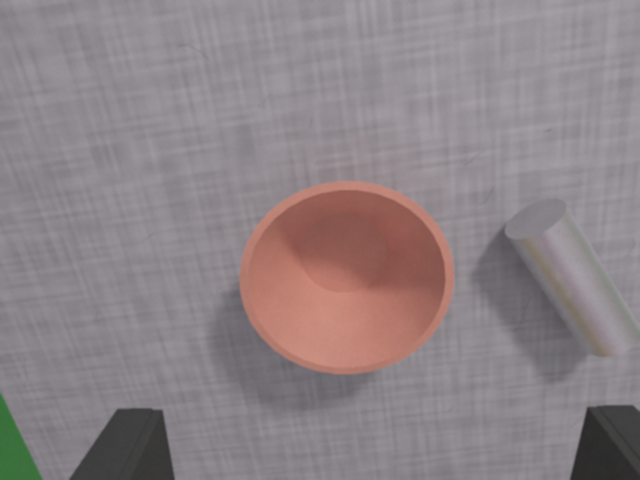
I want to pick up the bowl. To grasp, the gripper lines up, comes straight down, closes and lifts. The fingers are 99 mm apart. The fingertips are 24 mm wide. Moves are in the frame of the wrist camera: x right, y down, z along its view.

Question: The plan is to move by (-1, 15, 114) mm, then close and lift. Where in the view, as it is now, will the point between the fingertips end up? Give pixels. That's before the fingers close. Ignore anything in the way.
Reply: (342, 372)

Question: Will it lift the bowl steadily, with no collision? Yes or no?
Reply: No

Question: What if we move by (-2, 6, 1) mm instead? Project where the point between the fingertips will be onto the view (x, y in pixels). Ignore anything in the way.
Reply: (363, 470)
